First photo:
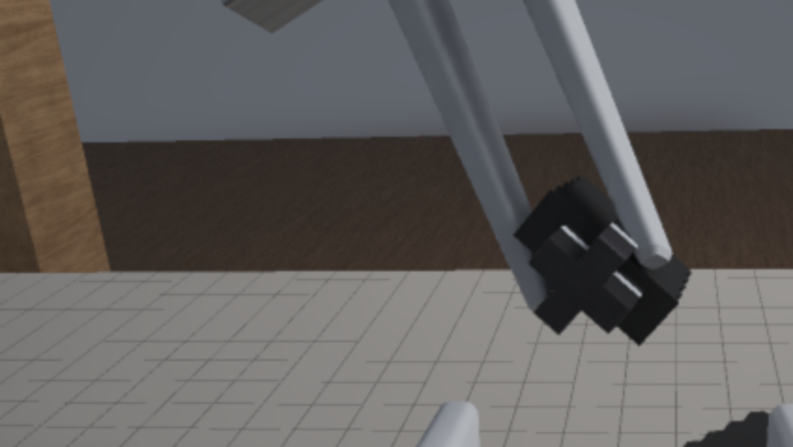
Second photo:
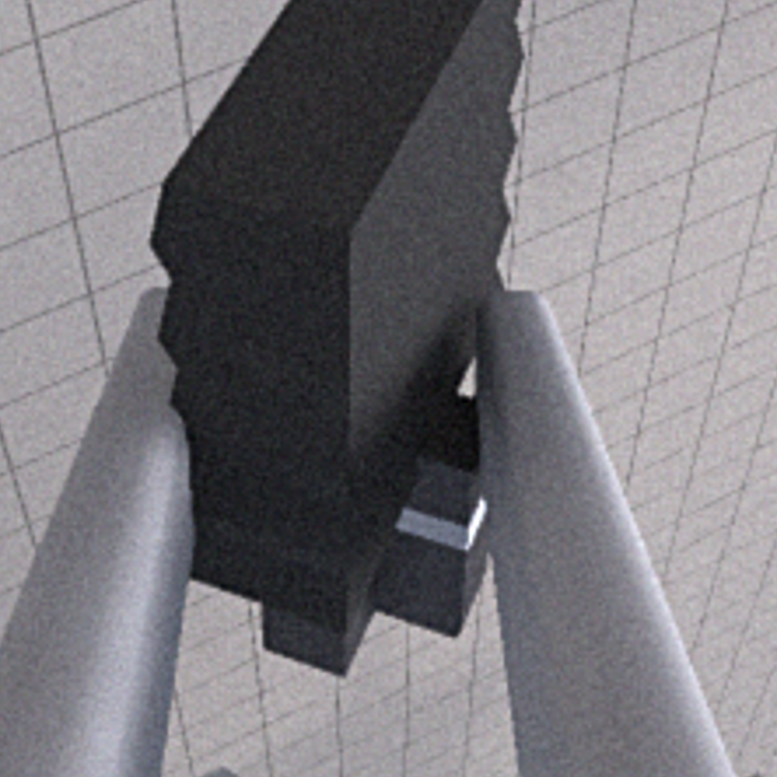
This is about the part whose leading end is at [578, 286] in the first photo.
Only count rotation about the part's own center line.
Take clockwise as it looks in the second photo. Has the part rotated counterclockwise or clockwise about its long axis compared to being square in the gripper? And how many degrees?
21 degrees clockwise

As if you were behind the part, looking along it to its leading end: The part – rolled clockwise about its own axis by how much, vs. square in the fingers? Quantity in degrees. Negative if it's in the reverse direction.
+21

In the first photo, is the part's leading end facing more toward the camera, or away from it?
toward
